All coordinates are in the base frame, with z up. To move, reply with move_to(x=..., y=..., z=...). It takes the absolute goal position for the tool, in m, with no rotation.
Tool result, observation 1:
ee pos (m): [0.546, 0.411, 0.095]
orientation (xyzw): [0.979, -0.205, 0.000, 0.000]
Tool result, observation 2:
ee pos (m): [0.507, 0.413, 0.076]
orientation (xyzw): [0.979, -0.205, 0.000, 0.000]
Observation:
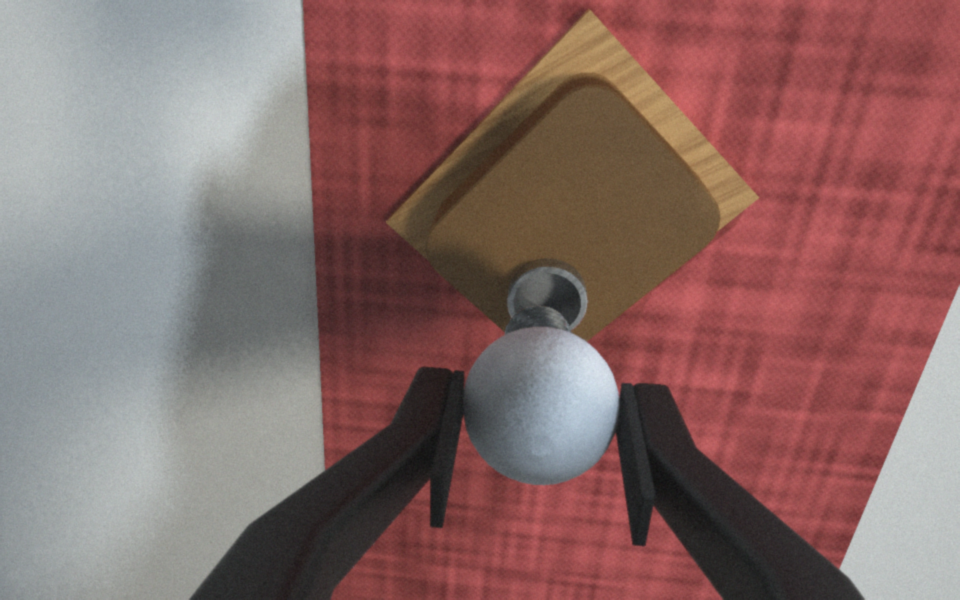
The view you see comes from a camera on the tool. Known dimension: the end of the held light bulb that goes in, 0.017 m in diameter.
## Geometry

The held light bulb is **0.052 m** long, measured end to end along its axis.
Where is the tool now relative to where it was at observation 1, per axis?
[-0.039, 0.002, -0.019]
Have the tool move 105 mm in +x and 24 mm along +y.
move_to(x=0.612, y=0.437, z=0.076)
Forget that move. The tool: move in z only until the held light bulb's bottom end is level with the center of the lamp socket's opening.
move_to(x=0.507, y=0.413, z=0.059)
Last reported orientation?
[0.979, -0.205, 0.000, 0.000]
